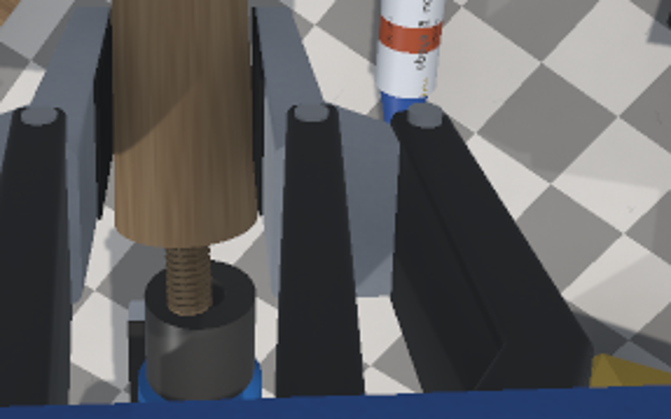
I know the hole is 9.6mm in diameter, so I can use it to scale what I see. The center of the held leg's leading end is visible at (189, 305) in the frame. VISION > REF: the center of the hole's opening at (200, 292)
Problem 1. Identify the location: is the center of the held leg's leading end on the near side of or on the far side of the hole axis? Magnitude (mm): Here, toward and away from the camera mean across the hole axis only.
near side, 8.4 mm
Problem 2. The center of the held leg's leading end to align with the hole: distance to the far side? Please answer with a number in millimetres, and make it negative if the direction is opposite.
8.4
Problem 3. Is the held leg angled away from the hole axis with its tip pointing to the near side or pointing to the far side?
near side
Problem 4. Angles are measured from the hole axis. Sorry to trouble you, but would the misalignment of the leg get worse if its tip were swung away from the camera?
No
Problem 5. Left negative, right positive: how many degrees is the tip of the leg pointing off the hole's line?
2°
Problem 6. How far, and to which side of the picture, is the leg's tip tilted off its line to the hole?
2° to the right
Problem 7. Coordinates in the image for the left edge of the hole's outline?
(174, 293)
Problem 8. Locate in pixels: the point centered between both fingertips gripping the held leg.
(183, 67)
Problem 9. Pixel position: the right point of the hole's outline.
(226, 292)
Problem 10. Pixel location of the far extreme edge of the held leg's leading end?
(189, 295)
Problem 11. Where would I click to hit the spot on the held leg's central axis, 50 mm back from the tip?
(180, 26)
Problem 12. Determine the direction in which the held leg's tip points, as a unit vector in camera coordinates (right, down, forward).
[0.01, 0.99, 0.17]
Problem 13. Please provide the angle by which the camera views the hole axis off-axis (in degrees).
53 degrees
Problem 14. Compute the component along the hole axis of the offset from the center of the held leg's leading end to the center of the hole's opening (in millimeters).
3.8 mm
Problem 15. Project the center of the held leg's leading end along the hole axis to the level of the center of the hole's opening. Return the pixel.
(189, 323)
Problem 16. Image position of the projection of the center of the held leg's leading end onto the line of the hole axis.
(200, 275)
